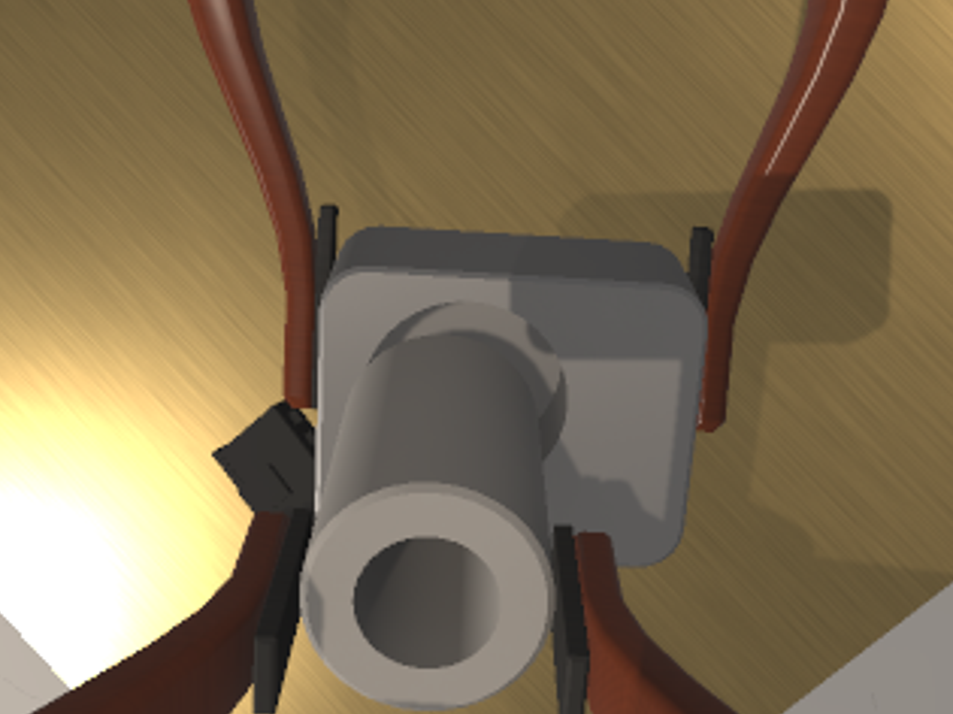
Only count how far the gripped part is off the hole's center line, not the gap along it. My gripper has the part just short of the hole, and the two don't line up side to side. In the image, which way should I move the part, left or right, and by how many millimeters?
Right, 3.3 mm

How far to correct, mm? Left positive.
-3.3 mm

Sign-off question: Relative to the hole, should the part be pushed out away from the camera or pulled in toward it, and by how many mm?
In toward the camera, 3.6 mm

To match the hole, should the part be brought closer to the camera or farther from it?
Closer

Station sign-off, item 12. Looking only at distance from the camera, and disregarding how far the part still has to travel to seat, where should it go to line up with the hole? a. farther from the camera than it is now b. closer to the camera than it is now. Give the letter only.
b
